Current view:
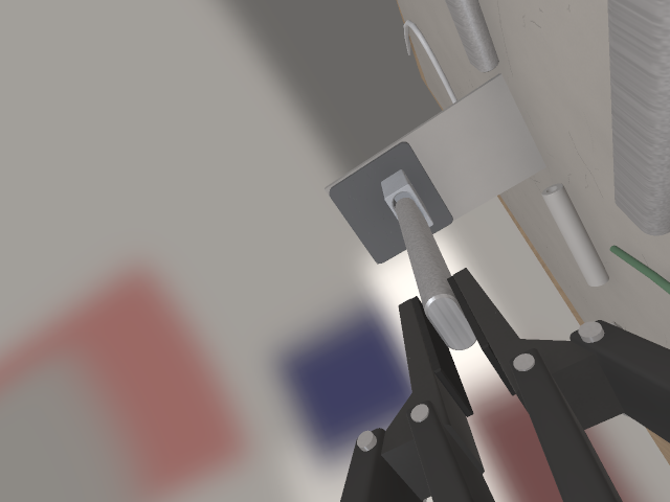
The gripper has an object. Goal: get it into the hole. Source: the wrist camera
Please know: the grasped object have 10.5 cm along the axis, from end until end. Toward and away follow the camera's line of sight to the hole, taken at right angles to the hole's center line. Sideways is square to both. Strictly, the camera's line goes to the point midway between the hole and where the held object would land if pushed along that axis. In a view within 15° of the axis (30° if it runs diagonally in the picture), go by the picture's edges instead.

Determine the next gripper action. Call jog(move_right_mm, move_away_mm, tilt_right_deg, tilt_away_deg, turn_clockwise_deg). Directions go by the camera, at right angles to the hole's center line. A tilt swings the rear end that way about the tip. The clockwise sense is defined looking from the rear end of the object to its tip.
jog(-0.1, 0.0, 0, 0, 0)
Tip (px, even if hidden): [411, 216]
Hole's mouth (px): [409, 212]
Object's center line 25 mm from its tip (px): [417, 233]
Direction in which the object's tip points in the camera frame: [0.03, -0.41, 0.91]
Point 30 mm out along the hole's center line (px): [416, 231]
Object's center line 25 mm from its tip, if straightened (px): [417, 233]
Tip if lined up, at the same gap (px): [411, 216]
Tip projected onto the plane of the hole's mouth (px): [409, 212]
